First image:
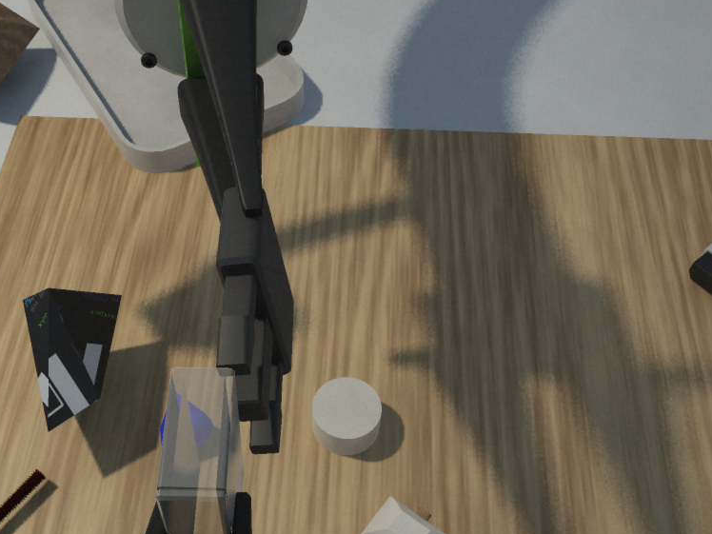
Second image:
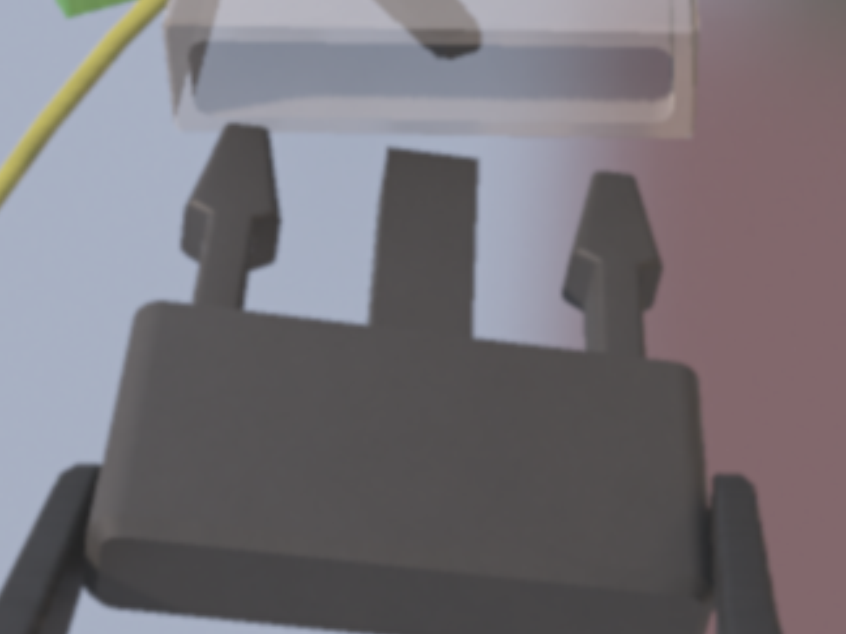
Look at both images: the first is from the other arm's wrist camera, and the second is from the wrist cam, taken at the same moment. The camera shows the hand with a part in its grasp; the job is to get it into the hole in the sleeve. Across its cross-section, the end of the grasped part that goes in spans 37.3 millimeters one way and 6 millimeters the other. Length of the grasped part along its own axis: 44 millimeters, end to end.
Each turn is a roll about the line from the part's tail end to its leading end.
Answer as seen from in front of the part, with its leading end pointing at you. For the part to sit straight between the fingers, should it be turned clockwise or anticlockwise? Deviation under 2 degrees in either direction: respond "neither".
Clockwise

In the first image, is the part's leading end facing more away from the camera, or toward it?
Toward

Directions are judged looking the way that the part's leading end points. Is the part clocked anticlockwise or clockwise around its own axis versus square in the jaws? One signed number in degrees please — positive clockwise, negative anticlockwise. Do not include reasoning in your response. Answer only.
10

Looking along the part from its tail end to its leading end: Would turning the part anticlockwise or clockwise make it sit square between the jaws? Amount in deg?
Anticlockwise, 10 degrees
